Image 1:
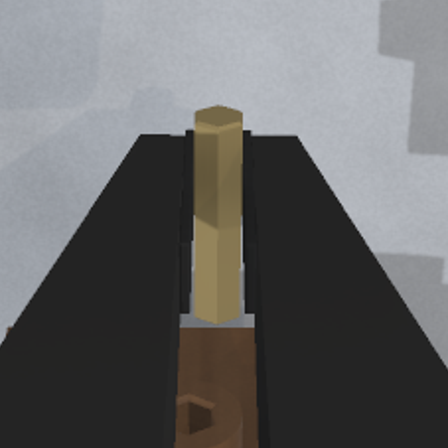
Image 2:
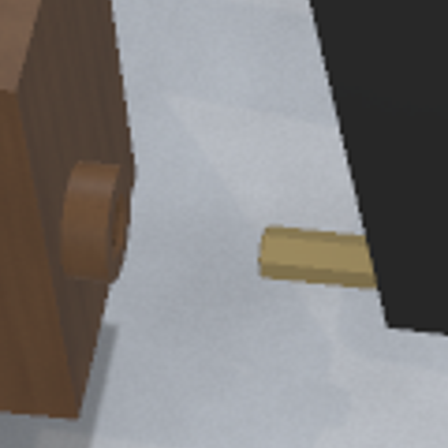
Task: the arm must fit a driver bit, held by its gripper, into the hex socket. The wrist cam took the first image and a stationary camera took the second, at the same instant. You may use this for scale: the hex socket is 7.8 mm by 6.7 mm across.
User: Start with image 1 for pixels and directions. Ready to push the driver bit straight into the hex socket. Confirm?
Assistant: No. Move the driver bit 4 mm left and 3 mm to the far side. Then push it straight in.
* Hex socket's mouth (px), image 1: (188, 414)
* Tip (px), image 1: (216, 311)
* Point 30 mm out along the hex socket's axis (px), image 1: (187, 244)
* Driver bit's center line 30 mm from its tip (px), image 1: (218, 121)
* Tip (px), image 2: (262, 251)
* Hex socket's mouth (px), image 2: (118, 224)
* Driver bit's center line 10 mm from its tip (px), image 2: (335, 259)
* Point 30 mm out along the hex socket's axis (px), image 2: (335, 246)
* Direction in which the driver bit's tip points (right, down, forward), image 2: [-0.99, -0.11, 0.05]
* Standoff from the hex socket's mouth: 21 mm
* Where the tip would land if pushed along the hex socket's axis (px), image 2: (111, 236)
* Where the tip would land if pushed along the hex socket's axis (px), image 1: (216, 427)
